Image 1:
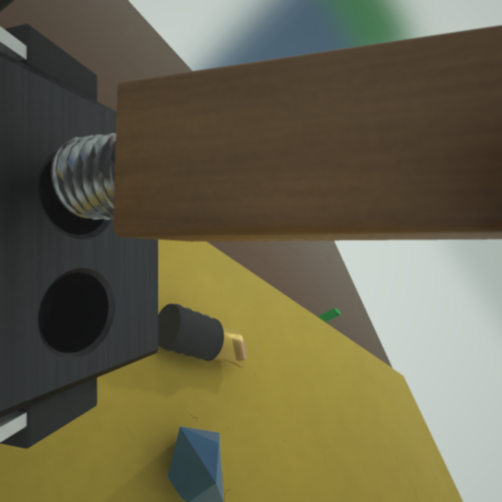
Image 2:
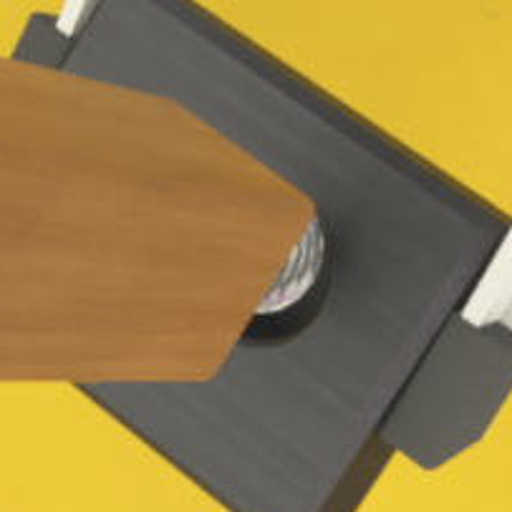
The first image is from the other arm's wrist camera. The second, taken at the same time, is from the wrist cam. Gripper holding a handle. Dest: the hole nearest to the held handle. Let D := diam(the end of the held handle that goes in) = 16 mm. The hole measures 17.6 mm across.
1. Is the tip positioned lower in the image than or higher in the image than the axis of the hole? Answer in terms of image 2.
higher

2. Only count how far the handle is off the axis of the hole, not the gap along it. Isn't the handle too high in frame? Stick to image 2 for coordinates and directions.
Yes

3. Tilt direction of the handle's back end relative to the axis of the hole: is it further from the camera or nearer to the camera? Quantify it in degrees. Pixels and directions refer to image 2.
3° further

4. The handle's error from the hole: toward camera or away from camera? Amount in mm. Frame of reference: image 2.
Toward camera, 3.8 mm.

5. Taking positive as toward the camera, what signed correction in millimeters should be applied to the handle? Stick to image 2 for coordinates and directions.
-3.8 mm

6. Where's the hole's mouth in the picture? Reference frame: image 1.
[81, 194]

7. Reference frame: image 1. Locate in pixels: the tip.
[84, 179]

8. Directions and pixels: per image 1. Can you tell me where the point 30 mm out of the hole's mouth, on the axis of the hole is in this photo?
[197, 182]

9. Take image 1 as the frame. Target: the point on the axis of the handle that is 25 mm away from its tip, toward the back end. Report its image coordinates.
[192, 172]

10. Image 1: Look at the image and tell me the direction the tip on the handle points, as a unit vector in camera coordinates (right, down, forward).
[-0.92, -0.04, 0.39]

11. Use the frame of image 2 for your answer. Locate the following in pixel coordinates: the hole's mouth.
[259, 272]

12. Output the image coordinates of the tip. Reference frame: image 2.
[267, 248]

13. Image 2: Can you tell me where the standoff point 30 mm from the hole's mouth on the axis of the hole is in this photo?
[136, 262]

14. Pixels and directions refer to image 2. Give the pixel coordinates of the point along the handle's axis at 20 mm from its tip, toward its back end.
[180, 237]

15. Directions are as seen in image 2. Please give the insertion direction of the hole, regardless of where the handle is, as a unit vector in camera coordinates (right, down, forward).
[0.24, 0.06, 0.97]

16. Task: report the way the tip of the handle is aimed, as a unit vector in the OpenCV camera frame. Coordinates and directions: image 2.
[0.28, 0.07, 0.96]

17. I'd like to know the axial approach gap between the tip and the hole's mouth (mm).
6.5

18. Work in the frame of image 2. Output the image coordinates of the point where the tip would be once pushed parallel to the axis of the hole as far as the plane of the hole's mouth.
[289, 251]

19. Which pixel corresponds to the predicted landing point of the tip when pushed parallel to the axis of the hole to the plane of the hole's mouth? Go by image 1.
[62, 182]

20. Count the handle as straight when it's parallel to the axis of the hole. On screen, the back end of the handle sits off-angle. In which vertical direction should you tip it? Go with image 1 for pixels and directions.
Up

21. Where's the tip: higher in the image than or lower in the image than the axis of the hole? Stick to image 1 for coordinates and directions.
higher
